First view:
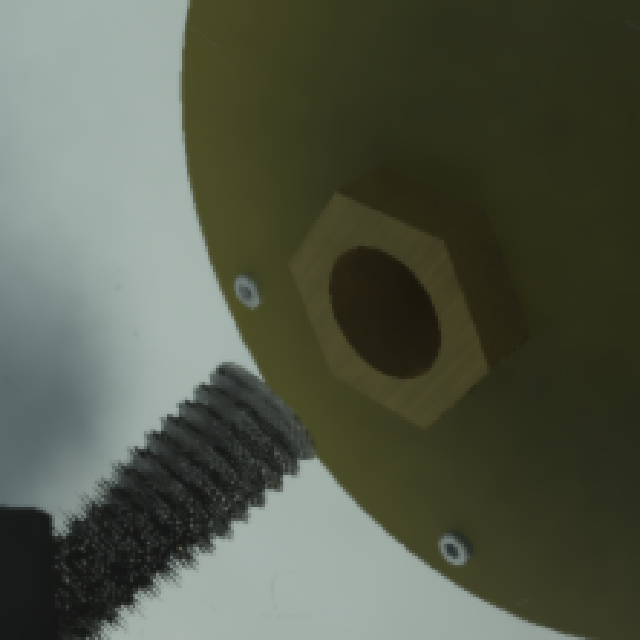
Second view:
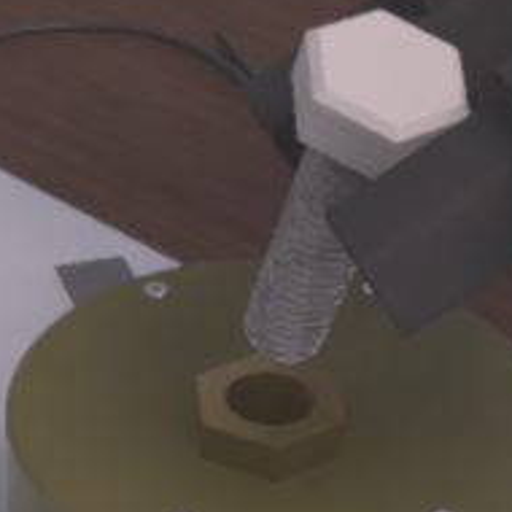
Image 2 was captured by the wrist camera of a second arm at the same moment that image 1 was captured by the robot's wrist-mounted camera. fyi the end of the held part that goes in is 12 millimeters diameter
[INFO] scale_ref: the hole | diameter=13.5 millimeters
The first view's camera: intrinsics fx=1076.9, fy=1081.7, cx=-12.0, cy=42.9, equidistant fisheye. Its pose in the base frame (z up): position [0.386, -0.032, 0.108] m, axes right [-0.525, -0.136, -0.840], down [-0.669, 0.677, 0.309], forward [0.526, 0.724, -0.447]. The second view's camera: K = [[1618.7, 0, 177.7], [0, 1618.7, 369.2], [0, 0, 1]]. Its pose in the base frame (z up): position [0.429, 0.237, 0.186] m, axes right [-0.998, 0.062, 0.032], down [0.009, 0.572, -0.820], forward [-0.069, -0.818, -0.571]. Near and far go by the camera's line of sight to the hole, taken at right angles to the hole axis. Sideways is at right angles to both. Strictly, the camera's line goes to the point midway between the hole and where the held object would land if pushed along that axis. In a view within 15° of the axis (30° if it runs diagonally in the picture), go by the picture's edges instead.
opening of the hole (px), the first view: [382, 314]
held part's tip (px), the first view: [270, 407]
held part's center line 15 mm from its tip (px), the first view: [140, 529]
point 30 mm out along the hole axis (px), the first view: [122, 485]
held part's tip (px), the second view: [283, 330]
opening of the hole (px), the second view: [270, 398]
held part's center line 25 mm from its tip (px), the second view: [329, 217]
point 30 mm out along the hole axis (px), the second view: [284, 221]
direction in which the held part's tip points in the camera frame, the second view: [-0.19, 0.57, 0.80]
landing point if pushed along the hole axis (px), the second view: [276, 408]
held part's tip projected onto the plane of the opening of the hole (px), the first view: [376, 333]

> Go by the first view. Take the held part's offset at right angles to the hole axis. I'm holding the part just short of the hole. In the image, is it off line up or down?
down

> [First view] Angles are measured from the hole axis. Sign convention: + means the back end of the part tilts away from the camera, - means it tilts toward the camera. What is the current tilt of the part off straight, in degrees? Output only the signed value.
+19

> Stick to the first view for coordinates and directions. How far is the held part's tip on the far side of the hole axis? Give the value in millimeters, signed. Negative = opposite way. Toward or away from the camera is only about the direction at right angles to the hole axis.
2

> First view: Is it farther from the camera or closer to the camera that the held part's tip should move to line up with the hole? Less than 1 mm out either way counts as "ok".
closer

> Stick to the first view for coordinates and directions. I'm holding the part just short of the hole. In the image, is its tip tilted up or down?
Up
